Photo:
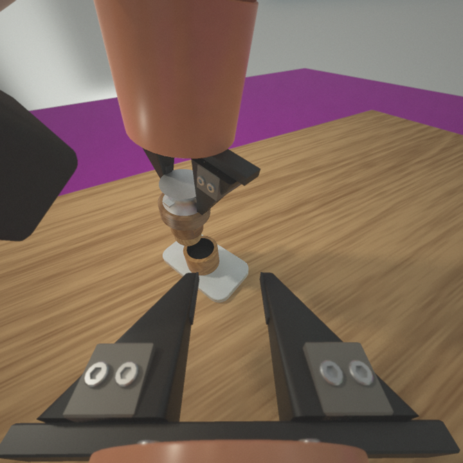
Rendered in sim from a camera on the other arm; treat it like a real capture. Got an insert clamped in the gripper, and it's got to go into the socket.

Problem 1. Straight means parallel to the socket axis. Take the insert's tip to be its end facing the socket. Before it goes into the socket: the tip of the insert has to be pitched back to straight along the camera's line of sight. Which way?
Toward the lens

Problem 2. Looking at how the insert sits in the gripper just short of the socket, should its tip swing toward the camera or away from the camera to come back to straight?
Its tip should swing 8° toward the camera.

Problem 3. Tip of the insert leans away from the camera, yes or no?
Yes

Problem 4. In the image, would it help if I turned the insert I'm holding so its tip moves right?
Yes

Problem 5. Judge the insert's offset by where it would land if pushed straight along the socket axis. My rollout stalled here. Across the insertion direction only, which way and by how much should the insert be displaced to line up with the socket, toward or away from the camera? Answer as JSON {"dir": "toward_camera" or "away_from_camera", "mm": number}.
{"dir": "toward_camera", "mm": 10.2}

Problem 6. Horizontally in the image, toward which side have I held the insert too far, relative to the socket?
The left.

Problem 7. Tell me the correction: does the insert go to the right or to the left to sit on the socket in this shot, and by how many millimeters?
To the right, 9.0 millimeters
